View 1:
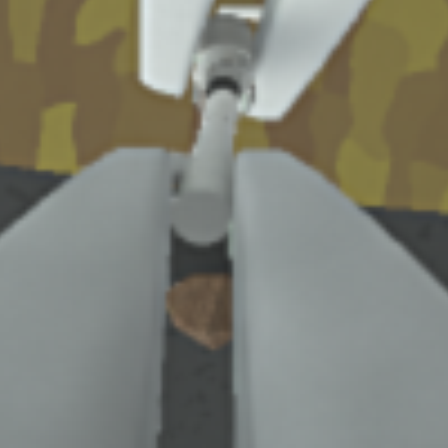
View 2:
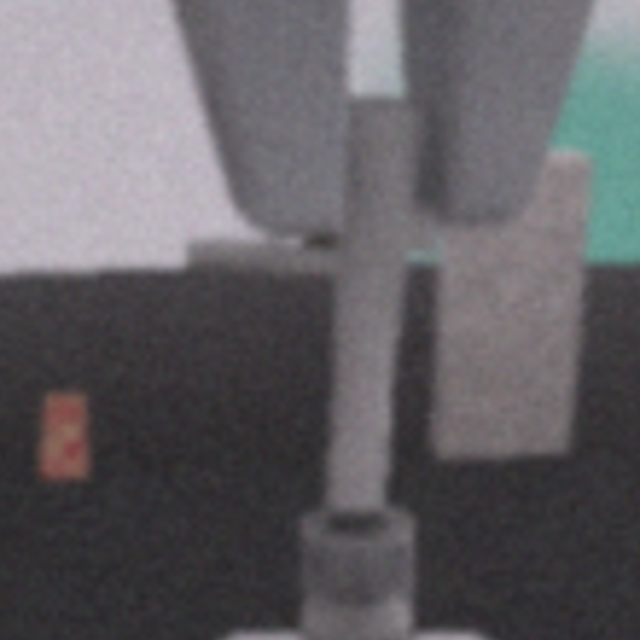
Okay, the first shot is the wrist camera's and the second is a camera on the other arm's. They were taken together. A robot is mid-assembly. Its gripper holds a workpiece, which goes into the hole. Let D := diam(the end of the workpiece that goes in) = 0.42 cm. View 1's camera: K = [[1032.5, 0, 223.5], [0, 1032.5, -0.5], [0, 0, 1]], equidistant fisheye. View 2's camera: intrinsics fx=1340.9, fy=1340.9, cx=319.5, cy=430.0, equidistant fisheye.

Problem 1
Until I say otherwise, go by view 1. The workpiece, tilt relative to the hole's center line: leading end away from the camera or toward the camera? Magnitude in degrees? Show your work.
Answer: Leading end at (222, 104)
20 mm back along its center line: (209, 174)
If it were straight, that would be at (220, 169)
The difference has a component of 4.9 px away from the camera
At about 7.95 px/mm, that's 4.9 / 7.95 = 0.6 mm
Its tail end leans asin(0.6 / 20) = 2° that way, so its leading end points toward the camera
=> toward, 2°
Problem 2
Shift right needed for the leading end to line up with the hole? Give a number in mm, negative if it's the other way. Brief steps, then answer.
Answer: Leading end at (222, 104), hole at (223, 93)
Gap along the axis ≈ 1.3 mm
Pushed straight in, it lands at (222, 100)
Its miss has a component of 0.6 px left
Scale that way ≈ 7.59 px/mm
Offset = 0.6 / 7.59 = 0.1 mm
=> 0.1
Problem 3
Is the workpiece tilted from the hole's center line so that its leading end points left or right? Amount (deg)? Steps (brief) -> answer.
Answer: Leading end at (222, 104)
20 mm back along its center line: (209, 174)
If it were straight, that would be at (220, 169)
The difference has a component of 11.3 px left
At about 8.86 px/mm, that's 11.3 / 8.86 = 1.3 mm
Its tail end leans asin(1.3 / 20) = 4° that way, so its leading end points right
=> right, 4°
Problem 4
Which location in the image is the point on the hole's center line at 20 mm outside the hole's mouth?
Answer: (221, 156)
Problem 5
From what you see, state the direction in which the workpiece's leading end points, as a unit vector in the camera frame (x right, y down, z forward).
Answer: [0.08, -0.30, 0.95]
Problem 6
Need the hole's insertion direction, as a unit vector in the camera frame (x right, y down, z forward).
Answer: [0.01, -0.28, 0.96]
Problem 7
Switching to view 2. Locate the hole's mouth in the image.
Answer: (357, 521)
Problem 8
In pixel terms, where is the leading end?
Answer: (355, 500)
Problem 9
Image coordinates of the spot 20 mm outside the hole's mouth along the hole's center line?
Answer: (359, 261)
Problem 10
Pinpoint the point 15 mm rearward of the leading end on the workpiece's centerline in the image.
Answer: (367, 306)
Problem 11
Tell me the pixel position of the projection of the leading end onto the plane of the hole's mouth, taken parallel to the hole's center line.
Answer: (355, 515)
